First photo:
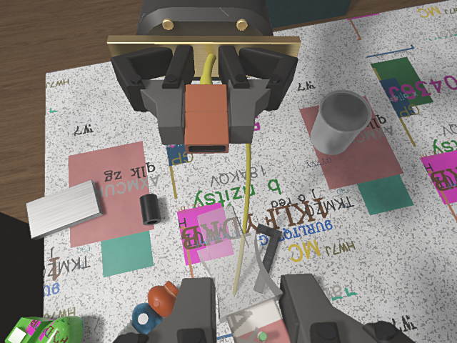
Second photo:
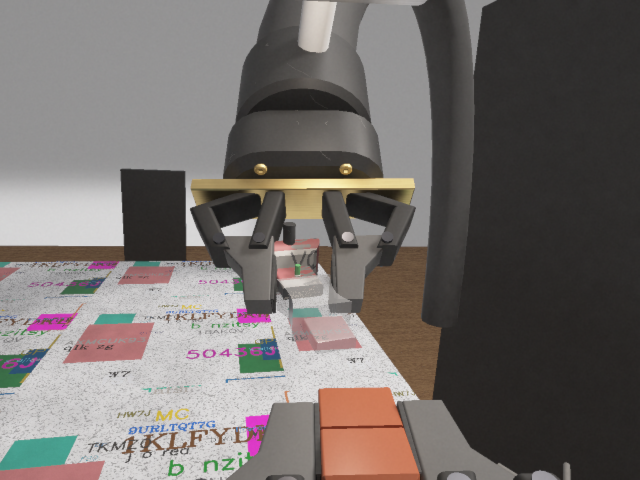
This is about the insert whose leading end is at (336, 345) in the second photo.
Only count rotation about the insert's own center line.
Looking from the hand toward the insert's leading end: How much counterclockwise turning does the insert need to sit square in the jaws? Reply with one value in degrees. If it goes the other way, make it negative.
-3

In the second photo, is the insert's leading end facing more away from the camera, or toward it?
Toward

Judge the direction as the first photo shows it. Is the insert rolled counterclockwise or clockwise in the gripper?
Counterclockwise

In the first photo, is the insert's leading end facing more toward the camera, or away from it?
Away
